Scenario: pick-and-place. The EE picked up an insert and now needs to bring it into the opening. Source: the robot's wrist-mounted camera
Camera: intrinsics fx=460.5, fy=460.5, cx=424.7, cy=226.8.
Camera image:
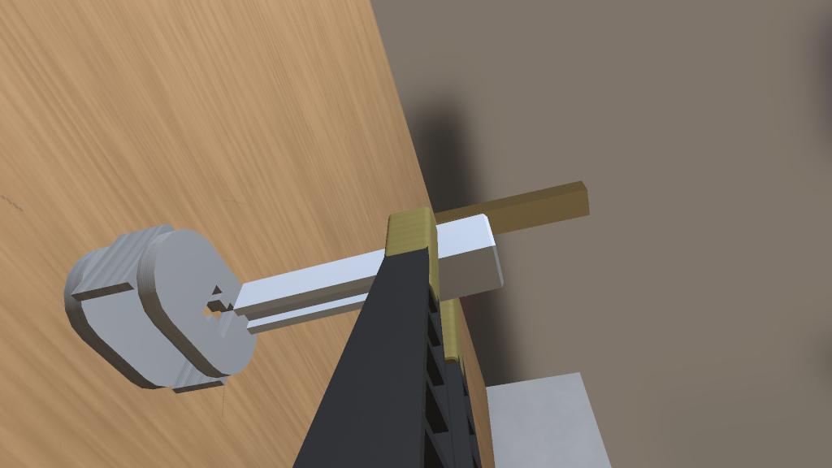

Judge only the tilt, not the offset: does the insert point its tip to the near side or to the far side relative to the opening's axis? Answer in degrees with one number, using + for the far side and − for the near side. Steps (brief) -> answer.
If it were straight, the insert would be seen about 59° from end-on
It's seen about 61° from end-on
Its back end leans 61 - 59 = 2° to the far side, so its tip points to the near side
Final answer: -2

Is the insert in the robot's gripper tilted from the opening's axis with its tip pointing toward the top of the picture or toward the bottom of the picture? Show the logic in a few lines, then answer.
Tip at (247, 308)
50 mm back along its center line: (389, 274)
If it were straight, that would be at (388, 280)
The difference has a component of 5.1 px toward the top of the picture
At about 3.12 px/mm, that's 5.1 / 3.12 = 1.6 mm
Its back end leans asin(1.6 / 50) = 2° that way, so its tip points toward the bottom of the picture
Final answer: down

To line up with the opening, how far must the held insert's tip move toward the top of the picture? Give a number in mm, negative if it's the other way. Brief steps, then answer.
Tip at (247, 308), opening at (219, 311)
Gap along the axis ≈ 10.5 mm
Pushed straight in, it lands at (219, 314)
Its miss has a component of 2.7 px toward the bottom of the picture
Scale that way ≈ 2.95 px/mm
Offset = 2.7 / 2.95 = 0.9 mm
Final answer: 0.9

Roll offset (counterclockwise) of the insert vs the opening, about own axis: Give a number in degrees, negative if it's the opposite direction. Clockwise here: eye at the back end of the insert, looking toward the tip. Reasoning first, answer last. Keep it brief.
Across its tip, its midline runs from (238, 296) to (255, 321)
Matched to the opening, that would run from (238, 296) to (255, 320)
So it's rolled about 2° clockwise
Final answer: -2

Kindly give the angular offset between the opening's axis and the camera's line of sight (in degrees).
56
